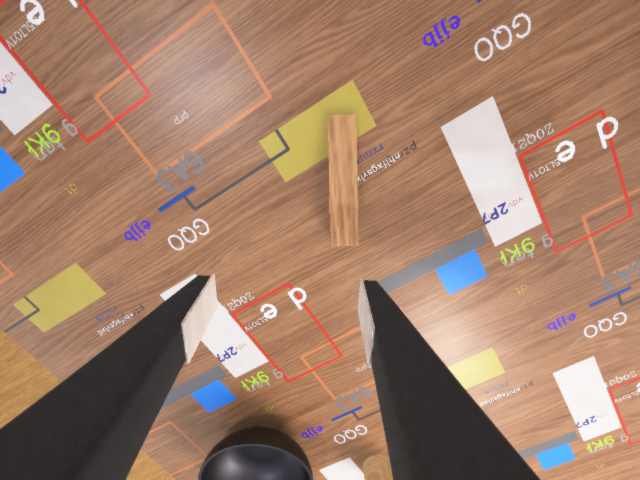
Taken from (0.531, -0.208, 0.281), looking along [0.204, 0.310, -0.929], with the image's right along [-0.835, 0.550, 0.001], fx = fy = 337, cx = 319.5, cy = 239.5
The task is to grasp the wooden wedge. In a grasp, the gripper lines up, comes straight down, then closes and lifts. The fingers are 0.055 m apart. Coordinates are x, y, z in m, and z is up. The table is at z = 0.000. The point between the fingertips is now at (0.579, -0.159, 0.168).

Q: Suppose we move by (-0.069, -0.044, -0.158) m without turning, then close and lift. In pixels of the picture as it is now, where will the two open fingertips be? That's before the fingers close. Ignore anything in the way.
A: (310, 93) and (385, 96)

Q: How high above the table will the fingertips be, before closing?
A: 0.010 m

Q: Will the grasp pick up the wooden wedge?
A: No

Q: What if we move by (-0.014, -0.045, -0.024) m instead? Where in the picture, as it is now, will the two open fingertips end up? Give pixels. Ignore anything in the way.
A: (188, 161) and (325, 166)

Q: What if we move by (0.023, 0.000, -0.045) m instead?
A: (206, 268) and (311, 271)

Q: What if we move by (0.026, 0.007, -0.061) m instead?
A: (218, 266) and (314, 269)
